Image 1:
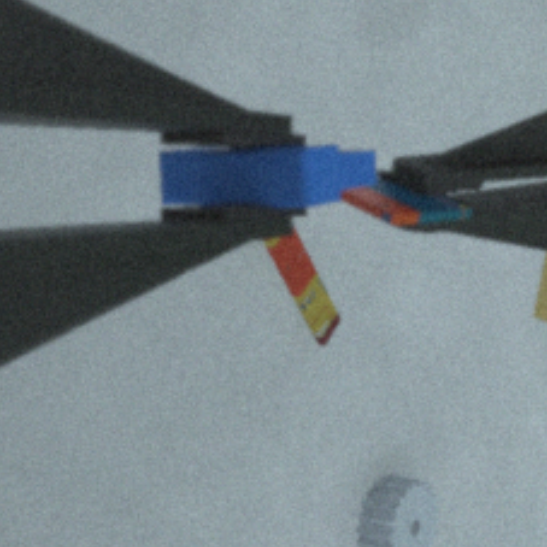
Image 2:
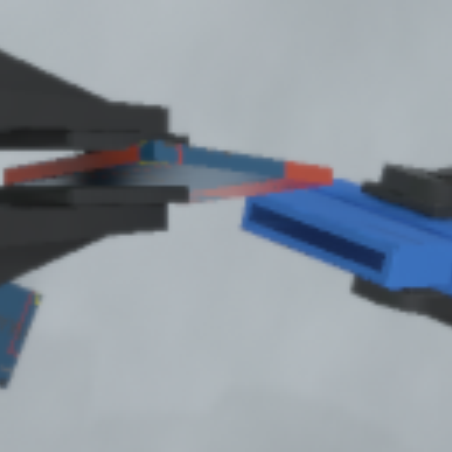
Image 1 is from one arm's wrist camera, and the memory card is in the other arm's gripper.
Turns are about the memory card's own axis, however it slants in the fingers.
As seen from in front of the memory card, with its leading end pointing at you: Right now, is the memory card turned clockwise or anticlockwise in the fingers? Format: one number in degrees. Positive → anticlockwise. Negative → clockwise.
-7.0
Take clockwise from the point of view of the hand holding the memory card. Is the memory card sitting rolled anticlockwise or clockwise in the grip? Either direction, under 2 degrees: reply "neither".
anticlockwise
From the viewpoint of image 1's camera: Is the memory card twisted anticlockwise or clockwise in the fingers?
clockwise
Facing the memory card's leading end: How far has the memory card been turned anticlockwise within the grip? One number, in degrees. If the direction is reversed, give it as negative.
-7.0
